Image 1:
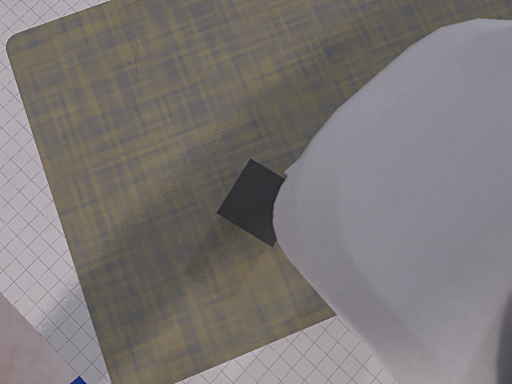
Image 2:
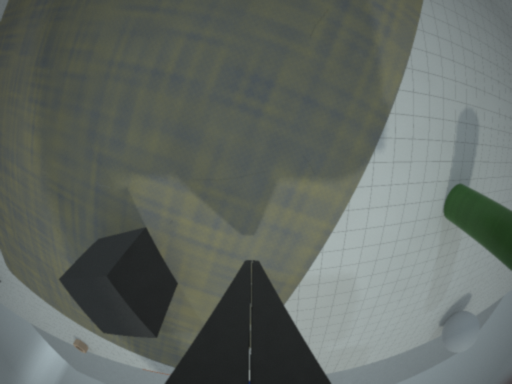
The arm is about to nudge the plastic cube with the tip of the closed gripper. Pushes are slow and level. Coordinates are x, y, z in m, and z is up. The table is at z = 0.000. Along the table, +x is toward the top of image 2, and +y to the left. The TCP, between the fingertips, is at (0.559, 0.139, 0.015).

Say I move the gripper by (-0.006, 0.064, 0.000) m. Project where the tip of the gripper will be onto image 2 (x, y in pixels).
(115, 265)

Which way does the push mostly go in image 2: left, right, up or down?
left

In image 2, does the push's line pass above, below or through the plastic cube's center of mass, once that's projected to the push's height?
Above it

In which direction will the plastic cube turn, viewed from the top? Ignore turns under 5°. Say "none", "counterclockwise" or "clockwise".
counterclockwise

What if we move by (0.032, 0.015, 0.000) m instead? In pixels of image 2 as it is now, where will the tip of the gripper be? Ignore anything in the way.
(205, 186)

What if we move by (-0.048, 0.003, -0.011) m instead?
(248, 317)

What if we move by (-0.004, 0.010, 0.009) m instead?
(223, 288)
